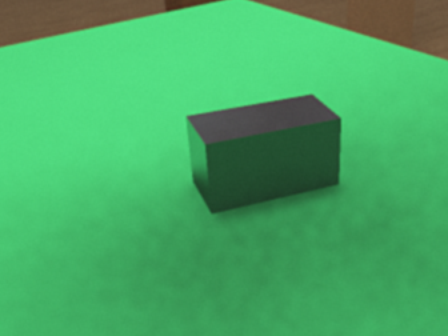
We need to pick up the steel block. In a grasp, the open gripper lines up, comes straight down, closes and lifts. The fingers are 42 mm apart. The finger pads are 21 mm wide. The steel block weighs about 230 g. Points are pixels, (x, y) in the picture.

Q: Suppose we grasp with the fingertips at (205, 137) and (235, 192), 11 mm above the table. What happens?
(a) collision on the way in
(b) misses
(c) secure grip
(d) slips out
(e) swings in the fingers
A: c
